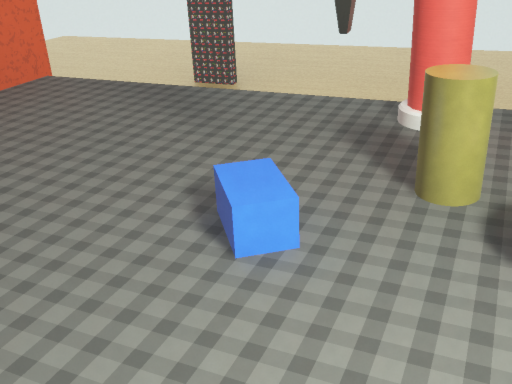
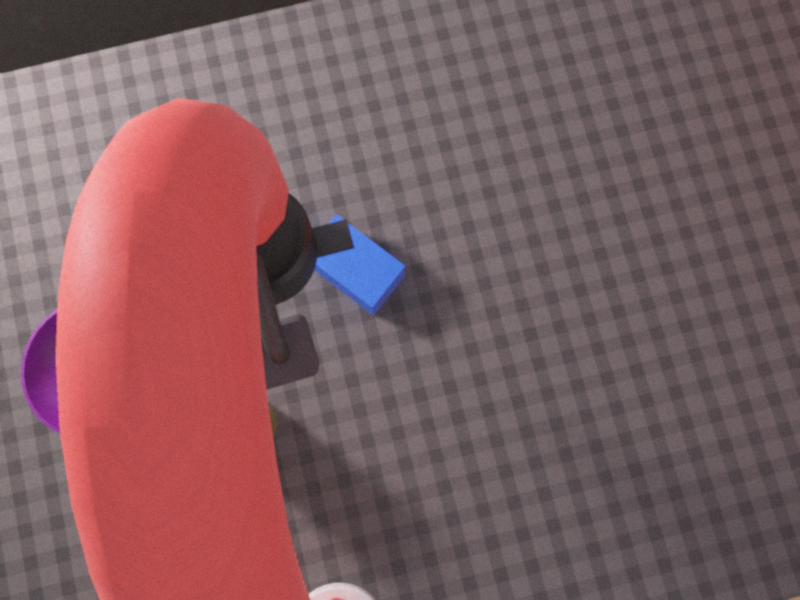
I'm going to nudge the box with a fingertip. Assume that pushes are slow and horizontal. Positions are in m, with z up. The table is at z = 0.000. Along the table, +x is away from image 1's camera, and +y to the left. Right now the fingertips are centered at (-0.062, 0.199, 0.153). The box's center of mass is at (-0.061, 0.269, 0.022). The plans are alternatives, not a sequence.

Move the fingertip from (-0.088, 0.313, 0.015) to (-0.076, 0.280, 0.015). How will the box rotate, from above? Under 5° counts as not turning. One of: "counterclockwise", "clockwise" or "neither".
counterclockwise

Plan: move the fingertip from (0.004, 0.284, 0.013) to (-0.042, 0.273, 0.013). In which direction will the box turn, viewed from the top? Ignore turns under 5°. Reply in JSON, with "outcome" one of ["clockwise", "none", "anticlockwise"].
{"outcome": "none"}

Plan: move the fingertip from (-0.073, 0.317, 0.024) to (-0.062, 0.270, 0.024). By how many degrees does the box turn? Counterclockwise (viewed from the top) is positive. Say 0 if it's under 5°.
0

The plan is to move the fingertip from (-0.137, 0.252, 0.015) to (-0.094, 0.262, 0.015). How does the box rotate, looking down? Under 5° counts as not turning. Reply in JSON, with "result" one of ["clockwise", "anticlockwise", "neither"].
{"result": "neither"}

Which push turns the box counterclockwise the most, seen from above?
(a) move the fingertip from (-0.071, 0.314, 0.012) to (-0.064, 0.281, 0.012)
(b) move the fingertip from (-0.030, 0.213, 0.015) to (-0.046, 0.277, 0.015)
(b)

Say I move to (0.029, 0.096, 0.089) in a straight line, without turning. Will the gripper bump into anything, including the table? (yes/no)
yes

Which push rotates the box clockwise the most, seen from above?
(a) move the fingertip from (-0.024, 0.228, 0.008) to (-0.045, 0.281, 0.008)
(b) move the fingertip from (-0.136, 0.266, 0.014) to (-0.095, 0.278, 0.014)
(b)
